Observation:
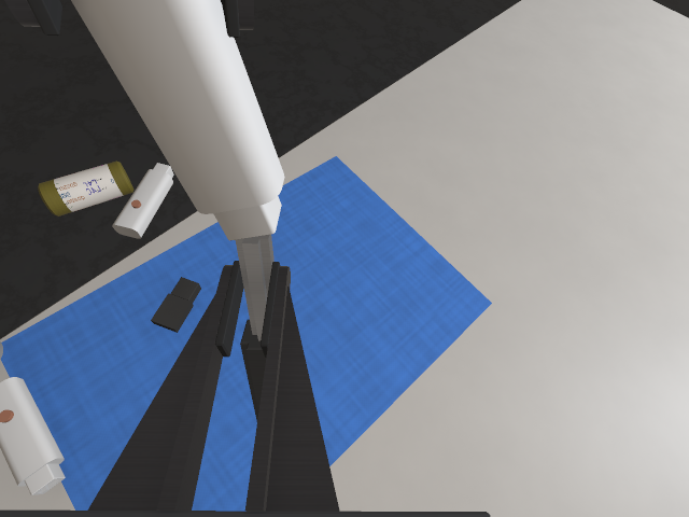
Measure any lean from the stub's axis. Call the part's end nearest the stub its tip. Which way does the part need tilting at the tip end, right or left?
Left
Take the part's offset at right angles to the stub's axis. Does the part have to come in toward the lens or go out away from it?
out
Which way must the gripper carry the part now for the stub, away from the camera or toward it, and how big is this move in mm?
Away from the camera, 4.6 mm.
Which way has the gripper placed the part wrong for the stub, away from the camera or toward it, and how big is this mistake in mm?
Toward the camera, 4.6 mm.
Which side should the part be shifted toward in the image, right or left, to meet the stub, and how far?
Left, 1.3 mm
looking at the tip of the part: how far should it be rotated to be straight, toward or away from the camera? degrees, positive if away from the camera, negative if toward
-3°
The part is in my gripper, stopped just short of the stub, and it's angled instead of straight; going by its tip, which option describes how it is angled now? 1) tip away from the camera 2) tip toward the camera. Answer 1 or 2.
1
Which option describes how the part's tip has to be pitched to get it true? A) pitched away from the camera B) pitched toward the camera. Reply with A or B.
B
